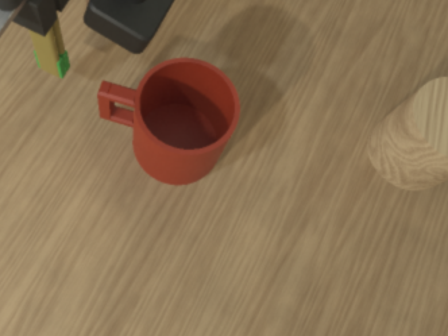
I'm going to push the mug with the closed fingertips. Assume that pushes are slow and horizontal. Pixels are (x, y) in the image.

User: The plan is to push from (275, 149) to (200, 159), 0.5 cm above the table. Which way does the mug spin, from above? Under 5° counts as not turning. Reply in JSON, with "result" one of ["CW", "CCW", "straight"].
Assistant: {"result": "CW"}
